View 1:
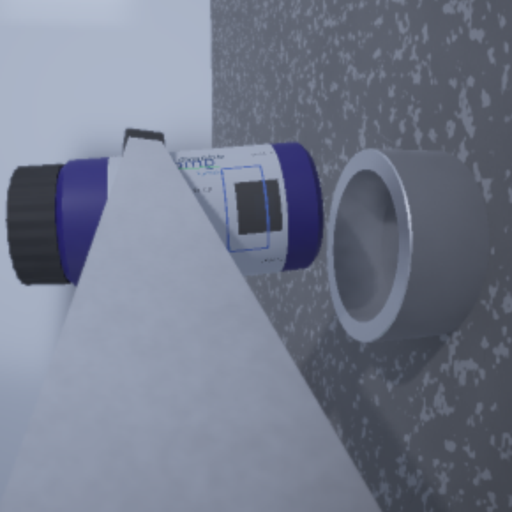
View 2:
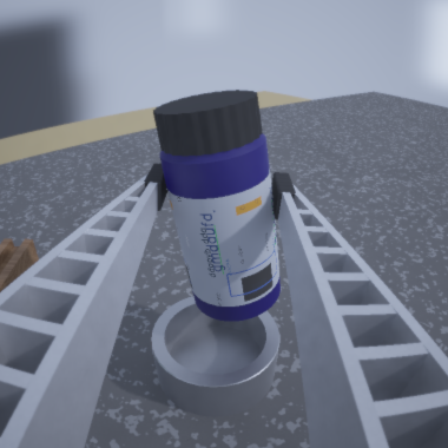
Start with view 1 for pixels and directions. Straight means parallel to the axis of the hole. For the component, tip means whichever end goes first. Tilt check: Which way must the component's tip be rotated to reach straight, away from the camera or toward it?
The tip must be rotated 4° away from the camera.
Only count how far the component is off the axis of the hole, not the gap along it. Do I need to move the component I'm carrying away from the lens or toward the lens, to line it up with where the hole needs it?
I need to move it toward the lens.
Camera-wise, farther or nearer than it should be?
Farther
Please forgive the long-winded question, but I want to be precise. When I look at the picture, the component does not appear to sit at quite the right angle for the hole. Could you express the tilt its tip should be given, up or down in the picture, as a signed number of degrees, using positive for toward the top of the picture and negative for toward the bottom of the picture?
-7°
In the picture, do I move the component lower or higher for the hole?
Move it lower in the picture.
